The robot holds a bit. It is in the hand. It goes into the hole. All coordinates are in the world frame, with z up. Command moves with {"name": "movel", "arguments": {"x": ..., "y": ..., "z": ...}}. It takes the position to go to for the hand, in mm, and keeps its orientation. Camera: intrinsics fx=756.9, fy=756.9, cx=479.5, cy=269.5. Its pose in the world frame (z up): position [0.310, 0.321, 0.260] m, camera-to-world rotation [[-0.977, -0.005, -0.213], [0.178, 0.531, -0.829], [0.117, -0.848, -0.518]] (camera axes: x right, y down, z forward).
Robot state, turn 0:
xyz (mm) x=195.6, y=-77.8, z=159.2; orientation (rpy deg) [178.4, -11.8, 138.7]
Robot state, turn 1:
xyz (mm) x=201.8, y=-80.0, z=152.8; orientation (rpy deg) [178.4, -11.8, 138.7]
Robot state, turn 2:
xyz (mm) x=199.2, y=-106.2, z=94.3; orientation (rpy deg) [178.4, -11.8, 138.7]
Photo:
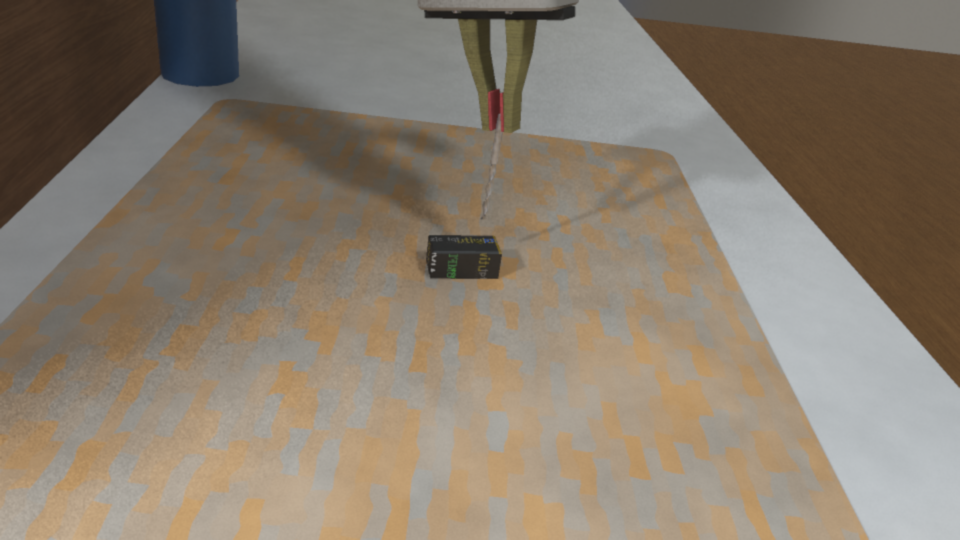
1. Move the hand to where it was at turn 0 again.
{"name": "movel", "arguments": {"x": 195.6, "y": -77.8, "z": 159.2}}
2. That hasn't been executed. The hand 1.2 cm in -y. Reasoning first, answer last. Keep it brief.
Now at x=199.2, y=-106.2, z=94.3
Move by x=0.0, y=-12.0, z=0.0
x: 199.2 + 0.0 = 199.2
y: -106.2 - 12.0 = -118.2
z: 94.3 + 0.0 = 94.3
Answer: {"name": "movel", "arguments": {"x": 199.2, "y": -118.2, "z": 94.3}}
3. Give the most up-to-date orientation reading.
[178.4, -11.8, 138.7]
